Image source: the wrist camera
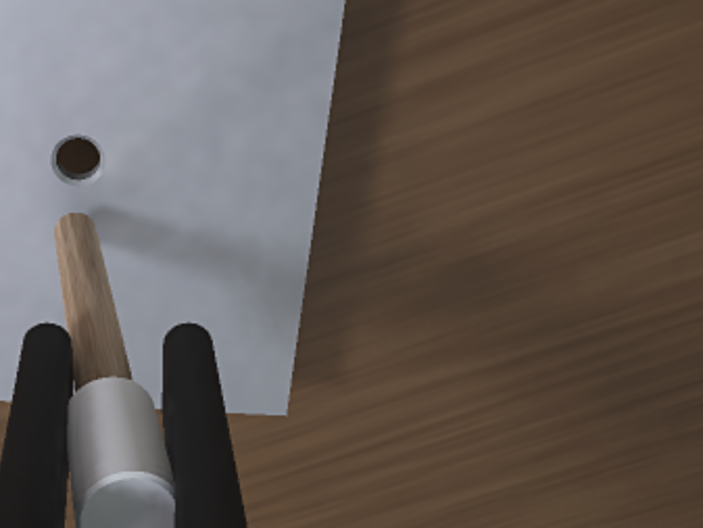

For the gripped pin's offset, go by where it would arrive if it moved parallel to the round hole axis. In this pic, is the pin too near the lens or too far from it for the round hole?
Too far
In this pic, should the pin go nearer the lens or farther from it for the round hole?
Nearer
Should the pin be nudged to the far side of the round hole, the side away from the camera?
No
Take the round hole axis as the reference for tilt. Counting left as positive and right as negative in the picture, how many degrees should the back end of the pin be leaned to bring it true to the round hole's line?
7°
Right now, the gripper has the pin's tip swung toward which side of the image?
Left
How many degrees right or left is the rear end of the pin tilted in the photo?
7° right.
